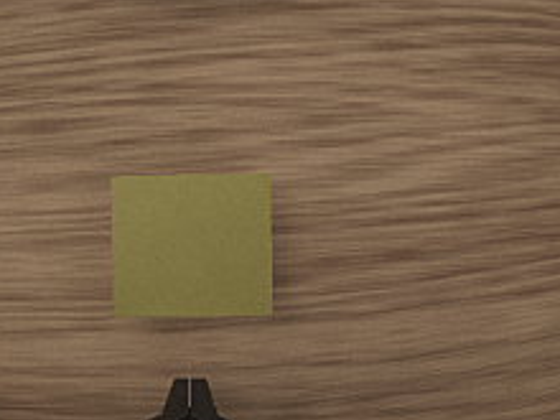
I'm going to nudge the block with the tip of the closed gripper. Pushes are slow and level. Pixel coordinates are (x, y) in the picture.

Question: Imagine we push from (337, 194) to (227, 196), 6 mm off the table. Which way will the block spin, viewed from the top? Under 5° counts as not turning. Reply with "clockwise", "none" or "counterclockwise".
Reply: counterclockwise
